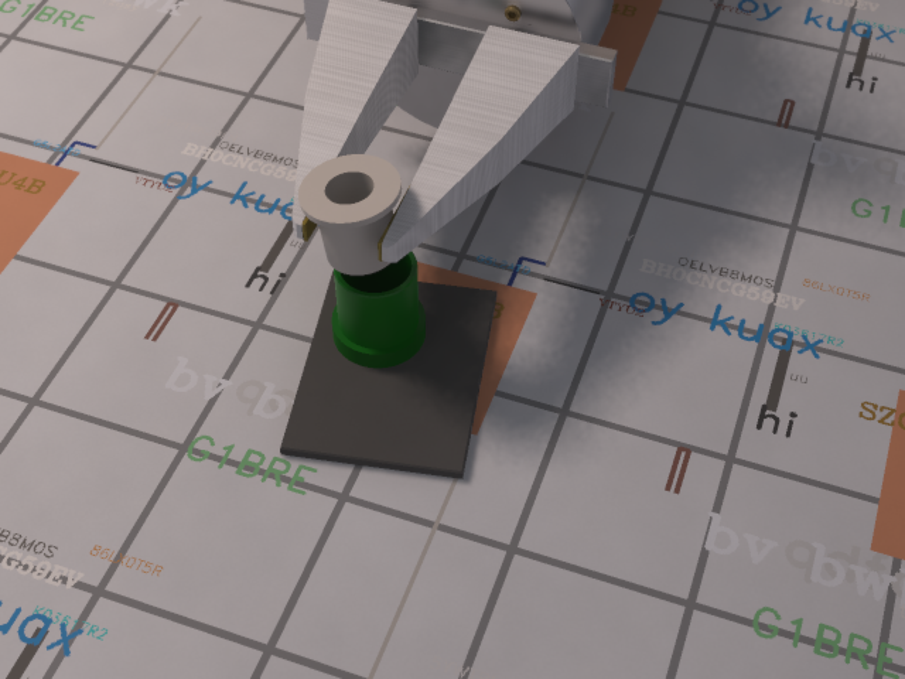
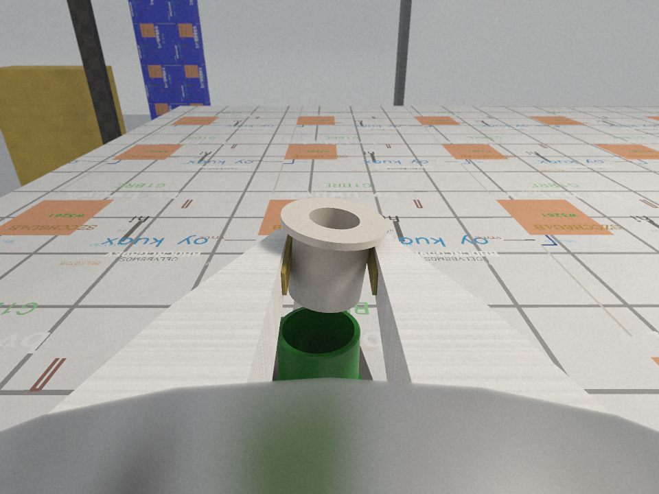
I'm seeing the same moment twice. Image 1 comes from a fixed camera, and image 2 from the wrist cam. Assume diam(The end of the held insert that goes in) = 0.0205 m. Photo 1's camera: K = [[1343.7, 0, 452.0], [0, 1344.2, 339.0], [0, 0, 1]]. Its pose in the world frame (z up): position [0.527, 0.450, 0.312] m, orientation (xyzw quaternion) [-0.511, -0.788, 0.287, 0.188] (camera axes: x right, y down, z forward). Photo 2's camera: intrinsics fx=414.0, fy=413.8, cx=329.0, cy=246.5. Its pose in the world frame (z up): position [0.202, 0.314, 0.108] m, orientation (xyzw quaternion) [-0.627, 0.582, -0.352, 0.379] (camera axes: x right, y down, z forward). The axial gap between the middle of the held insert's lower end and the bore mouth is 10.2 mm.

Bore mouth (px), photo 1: [375, 266]
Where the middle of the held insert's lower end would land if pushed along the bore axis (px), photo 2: [324, 319]
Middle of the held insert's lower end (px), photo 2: [324, 290]
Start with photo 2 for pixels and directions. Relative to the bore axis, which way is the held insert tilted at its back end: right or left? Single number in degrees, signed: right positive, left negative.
7
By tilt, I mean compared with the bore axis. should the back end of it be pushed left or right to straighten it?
left
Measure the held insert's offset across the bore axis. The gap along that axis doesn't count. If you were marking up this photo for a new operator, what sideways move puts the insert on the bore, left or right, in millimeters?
Left, 2 mm
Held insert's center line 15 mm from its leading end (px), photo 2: [331, 243]
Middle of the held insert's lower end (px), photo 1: [362, 249]
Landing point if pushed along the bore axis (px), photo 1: [364, 274]
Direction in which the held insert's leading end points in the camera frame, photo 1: [0.11, 0.67, 0.73]
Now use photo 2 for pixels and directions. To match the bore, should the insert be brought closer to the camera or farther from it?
Closer
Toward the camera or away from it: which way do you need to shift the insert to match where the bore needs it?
Toward
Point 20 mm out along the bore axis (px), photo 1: [372, 215]
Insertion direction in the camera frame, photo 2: [0.00, 0.89, 0.46]
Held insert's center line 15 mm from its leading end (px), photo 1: [353, 208]
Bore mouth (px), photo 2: [318, 328]
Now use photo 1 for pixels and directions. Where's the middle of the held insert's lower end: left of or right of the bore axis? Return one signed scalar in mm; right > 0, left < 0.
-3
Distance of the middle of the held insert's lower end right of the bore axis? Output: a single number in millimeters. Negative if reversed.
-3
